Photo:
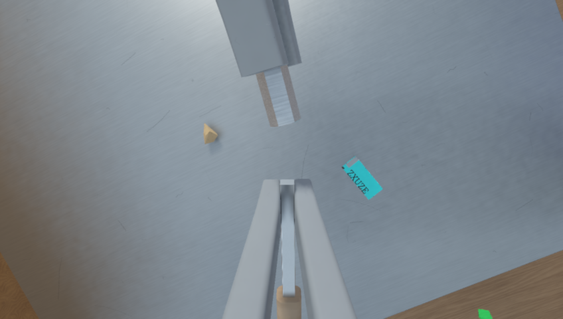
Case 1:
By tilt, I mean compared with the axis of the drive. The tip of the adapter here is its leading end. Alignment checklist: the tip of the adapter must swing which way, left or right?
left

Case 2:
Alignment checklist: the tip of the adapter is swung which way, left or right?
right

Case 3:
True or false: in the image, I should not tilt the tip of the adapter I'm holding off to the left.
False

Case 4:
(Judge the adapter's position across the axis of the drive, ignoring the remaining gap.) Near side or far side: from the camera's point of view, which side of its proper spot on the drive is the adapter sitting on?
Near side

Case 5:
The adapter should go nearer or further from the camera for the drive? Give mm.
Further, 5.5 mm.

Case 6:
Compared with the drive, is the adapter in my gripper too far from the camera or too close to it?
It's too close to the camera.

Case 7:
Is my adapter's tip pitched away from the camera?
No.

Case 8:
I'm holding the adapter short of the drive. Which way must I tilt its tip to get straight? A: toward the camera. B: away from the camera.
B
